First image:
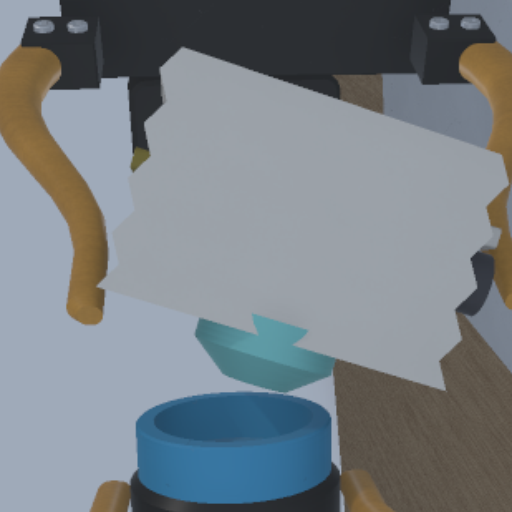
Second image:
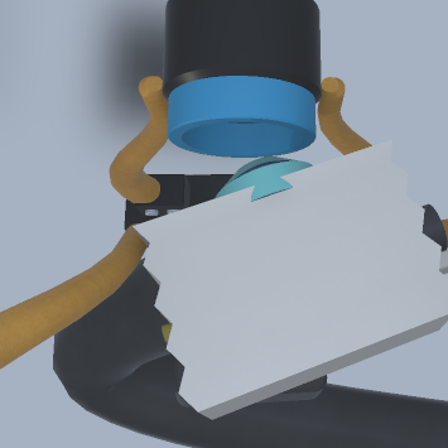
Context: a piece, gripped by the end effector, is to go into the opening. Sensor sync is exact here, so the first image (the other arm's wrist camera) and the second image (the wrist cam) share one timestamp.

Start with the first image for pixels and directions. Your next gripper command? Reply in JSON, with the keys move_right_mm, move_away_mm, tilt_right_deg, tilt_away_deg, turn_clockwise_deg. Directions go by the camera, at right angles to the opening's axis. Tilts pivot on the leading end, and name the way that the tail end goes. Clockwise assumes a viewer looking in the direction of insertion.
{"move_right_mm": -3.7, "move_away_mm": 1.9, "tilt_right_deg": -18, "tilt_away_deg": -10, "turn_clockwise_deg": 0}
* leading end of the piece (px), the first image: [254, 383]
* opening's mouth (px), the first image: [233, 416]
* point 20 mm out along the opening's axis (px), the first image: [230, 302]
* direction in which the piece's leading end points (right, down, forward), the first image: [-0.29, 0.96, 0.03]
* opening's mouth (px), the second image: [242, 139]
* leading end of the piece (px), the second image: [258, 168]
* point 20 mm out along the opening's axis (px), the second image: [241, 225]
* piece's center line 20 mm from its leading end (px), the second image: [287, 247]
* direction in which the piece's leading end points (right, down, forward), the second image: [-0.36, -0.86, 0.37]
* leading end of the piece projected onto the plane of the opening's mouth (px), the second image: [258, 142]
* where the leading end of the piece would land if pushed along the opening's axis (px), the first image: [255, 419]
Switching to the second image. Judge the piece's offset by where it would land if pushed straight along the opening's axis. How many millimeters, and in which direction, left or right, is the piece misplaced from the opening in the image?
3.7 mm, right
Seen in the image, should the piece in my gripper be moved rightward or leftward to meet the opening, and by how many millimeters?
Leftward, 3.7 mm
